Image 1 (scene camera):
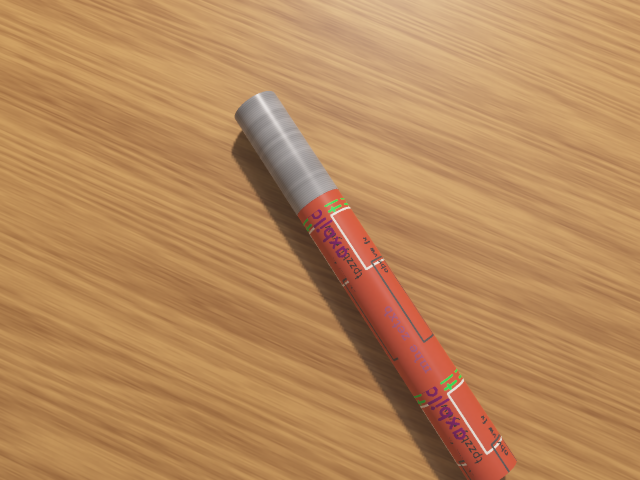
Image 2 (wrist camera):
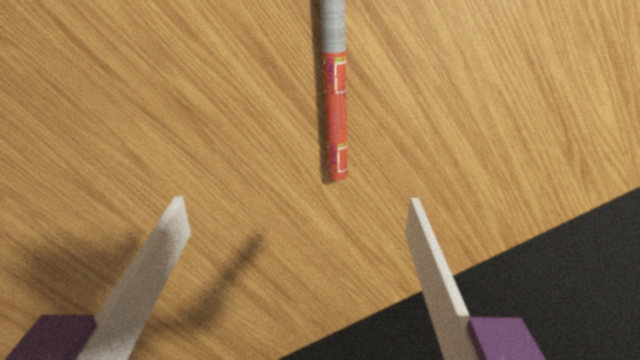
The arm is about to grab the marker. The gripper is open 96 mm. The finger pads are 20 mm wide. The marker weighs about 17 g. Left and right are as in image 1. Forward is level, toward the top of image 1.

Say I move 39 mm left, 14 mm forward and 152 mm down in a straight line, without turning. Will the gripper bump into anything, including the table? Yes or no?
Yes
